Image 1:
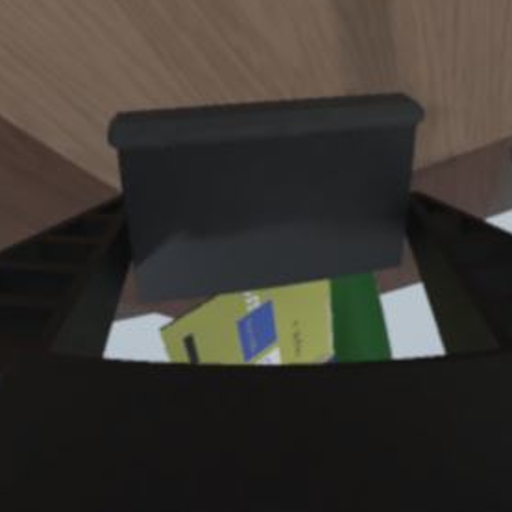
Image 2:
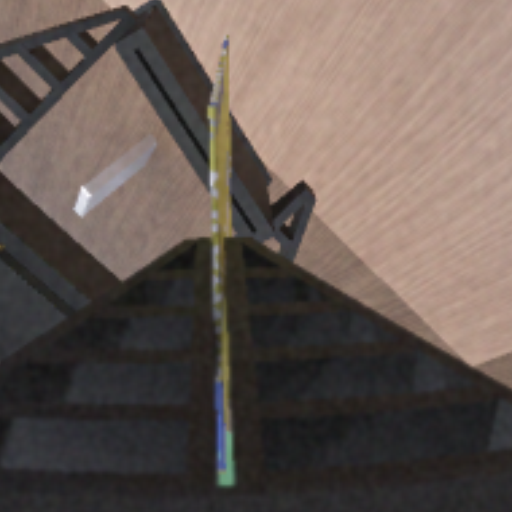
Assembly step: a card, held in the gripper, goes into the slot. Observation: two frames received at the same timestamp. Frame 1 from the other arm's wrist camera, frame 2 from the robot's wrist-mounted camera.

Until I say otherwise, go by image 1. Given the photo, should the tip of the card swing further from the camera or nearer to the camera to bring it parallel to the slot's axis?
Further
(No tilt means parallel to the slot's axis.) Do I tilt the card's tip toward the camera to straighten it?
No.
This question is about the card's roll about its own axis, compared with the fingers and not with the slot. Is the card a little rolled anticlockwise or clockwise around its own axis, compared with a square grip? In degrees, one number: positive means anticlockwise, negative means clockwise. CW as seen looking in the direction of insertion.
-0.1
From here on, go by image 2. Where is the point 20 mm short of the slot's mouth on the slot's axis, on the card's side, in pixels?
(194, 174)
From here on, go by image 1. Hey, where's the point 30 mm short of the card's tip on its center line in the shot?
(264, 358)
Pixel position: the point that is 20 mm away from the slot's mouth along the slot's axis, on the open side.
(274, 340)
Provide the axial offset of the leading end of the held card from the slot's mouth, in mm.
3 mm
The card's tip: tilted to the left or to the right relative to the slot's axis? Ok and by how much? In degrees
Left, 4.9°
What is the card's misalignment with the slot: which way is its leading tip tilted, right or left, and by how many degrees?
Left, 4.9 degrees
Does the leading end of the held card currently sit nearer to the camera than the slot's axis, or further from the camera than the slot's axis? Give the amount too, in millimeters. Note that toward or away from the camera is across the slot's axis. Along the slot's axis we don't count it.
Further, 5 mm
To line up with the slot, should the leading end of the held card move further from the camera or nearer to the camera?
Nearer
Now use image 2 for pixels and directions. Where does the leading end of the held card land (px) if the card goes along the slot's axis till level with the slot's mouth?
(228, 145)
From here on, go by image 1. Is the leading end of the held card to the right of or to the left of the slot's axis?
Left
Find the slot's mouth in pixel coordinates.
(273, 277)
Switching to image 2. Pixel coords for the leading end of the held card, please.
(228, 149)
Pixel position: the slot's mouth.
(197, 144)
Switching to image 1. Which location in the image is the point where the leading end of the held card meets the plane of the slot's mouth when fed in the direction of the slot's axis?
(250, 264)
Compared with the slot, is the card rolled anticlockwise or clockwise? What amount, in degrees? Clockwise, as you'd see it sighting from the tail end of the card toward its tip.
Clockwise, 30.3°
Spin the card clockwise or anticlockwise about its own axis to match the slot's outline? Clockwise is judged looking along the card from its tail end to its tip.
Anticlockwise
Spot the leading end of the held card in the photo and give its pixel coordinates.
(250, 273)
